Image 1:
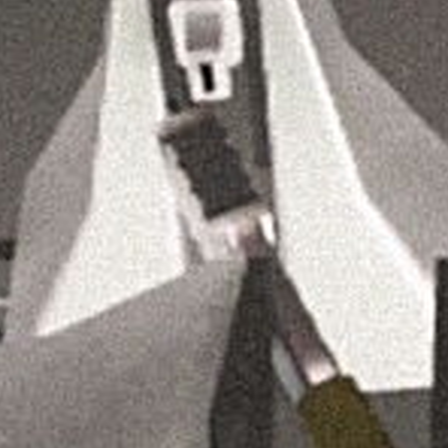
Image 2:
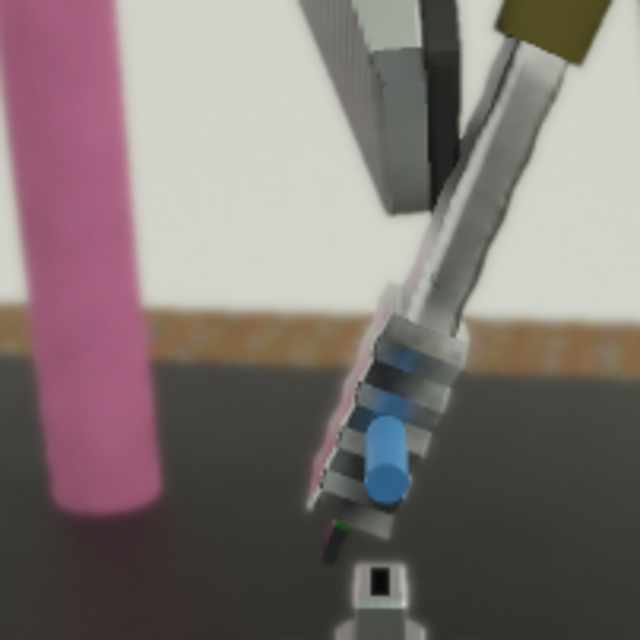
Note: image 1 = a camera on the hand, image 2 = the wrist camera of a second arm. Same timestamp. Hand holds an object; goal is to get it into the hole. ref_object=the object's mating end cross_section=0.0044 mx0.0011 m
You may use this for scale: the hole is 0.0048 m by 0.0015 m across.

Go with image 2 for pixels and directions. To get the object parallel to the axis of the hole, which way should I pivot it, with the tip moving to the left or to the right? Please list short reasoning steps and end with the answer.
Tip at (327, 552)
30 mm back along its center line: (497, 141)
If it were straight, that would be at (317, 104)
The difference has a component of 179.7 px to the right
At about 16.25 px/mm, that's 179.7 / 16.25 = 11.1 mm
Its tail end leans asin(11.1 / 30) = 22° that way, so its tip points to the left
=> right

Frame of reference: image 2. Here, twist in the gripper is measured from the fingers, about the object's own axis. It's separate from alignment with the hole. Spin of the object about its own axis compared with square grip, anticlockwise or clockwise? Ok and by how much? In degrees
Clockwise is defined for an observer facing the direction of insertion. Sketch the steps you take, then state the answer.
Across its tip, its midline runs from (320, 550) to (334, 555)
Square in the fingers, that would run from (320, 550) to (334, 555)
So it's rolled about 0°
=> 0°

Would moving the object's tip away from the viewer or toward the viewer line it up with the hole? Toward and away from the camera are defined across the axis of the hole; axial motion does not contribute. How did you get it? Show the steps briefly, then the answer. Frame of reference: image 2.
Image 2: tip at (327, 552), hole at (380, 581)
Image 1: tip at (172, 113), hole at (207, 77)
Let g be the gap along the axis, d the offset away from image 2's camera, and s the offset to the right in image 2
s ≈ -3.8 mm
In image 2 it looks 2.1 mm out along the axis: 0.9 g + 0.43 d + 0.01 s = 2.1
In image 1 it looks 3.5 mm out along the axis: 0.76 g - 0.65 d - 0.07 s = 3.5
Solving: g = 3.0 mm, d = -1.4 mm
=> away
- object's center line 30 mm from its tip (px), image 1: (298, 351)
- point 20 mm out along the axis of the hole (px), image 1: (211, 244)
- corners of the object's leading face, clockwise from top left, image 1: (164, 101), (174, 97), (179, 125), (169, 129)
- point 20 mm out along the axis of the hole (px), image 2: (380, 312)
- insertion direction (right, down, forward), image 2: [0.00, 0.89, 0.45]
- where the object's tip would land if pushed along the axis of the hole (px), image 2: (328, 590)
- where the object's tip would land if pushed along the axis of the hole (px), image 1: (172, 90)

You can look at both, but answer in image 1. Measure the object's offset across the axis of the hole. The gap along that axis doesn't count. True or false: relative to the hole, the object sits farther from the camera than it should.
True

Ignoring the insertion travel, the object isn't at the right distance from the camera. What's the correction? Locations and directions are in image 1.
Bring it closer to the camera.
